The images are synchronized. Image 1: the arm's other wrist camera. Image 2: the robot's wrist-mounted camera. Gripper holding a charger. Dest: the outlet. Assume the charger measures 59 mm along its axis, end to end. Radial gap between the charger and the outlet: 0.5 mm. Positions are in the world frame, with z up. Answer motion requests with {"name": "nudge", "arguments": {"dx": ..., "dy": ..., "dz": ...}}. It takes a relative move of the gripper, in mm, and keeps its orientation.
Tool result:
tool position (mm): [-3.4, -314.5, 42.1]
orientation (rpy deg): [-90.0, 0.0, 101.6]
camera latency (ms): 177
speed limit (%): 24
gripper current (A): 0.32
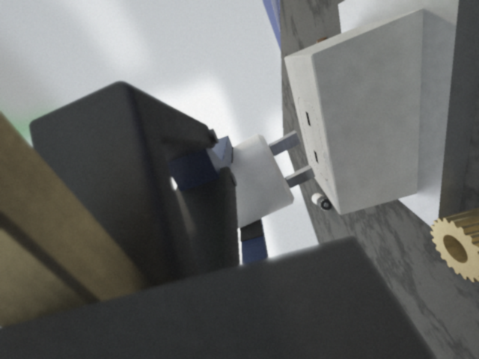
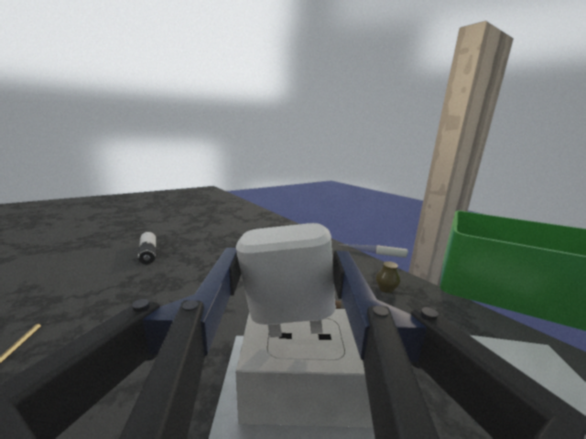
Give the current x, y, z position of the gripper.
[-3.4, -314.5, 42.1]
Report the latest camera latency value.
177 ms
